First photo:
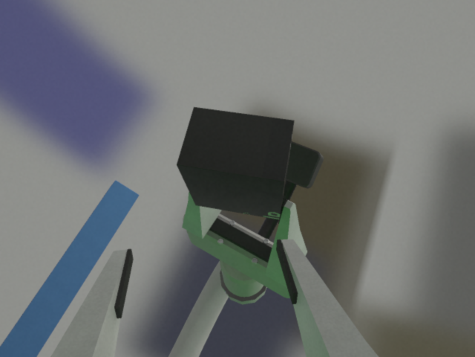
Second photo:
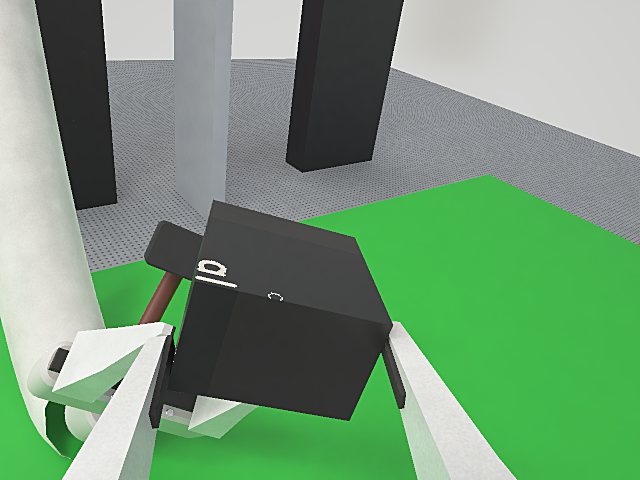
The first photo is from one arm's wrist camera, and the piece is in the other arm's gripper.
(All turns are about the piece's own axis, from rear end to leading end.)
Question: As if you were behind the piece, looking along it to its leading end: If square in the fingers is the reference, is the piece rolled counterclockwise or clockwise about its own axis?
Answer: clockwise
